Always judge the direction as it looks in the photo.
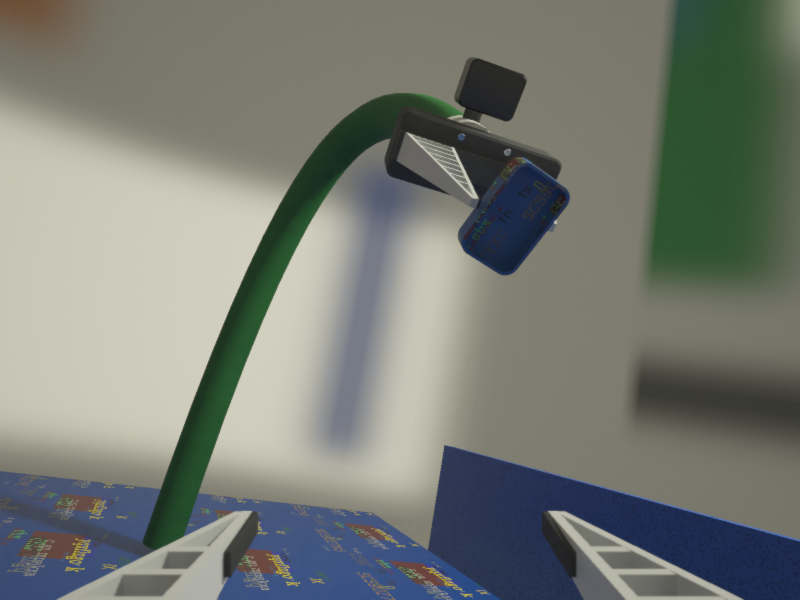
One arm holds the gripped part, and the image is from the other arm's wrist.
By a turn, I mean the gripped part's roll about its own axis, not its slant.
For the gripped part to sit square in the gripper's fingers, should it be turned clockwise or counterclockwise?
Counterclockwise

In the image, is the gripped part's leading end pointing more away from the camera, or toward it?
Toward

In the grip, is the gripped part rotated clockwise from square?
Yes
